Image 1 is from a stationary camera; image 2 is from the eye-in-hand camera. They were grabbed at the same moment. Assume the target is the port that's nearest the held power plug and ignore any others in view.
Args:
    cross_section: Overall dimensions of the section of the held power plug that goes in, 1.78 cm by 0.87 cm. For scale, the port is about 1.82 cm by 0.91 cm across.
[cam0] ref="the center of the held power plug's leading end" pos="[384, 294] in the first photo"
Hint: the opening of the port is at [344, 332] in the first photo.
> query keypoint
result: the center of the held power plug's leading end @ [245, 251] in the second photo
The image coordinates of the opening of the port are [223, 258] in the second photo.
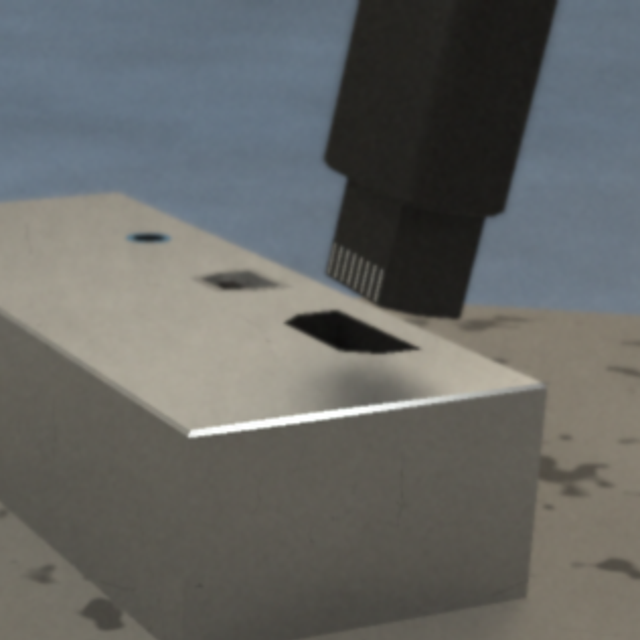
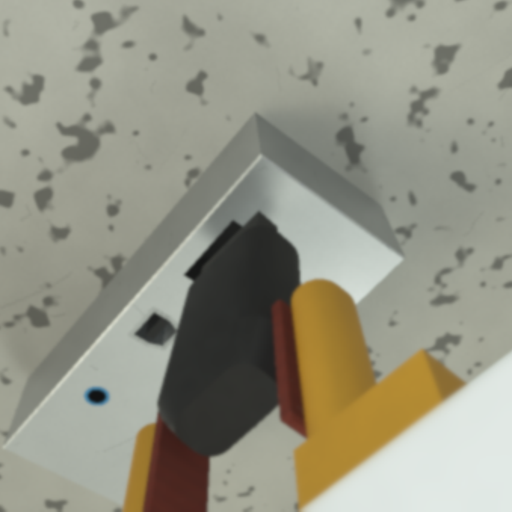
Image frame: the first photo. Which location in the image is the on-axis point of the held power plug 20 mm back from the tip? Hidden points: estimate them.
[427, 114]
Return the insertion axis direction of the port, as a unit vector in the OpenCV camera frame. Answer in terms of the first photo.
[0.00, 0.94, 0.35]
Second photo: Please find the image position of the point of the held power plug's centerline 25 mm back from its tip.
[238, 313]
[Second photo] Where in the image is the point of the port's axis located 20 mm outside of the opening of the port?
[224, 316]
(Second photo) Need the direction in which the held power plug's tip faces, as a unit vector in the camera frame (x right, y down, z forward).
[0.06, -0.28, 0.96]
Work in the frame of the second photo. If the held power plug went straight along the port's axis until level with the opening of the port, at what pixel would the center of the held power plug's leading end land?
[244, 235]
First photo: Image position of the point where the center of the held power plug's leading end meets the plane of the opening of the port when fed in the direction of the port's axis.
[381, 349]
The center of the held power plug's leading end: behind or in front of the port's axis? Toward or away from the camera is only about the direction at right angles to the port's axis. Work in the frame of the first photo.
In front
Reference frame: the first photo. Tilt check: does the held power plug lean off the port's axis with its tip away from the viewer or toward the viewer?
Toward
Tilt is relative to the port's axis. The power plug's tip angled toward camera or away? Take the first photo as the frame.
toward
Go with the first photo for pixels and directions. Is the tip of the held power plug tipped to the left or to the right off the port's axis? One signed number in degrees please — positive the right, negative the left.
-9.3
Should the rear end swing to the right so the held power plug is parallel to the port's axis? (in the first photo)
No
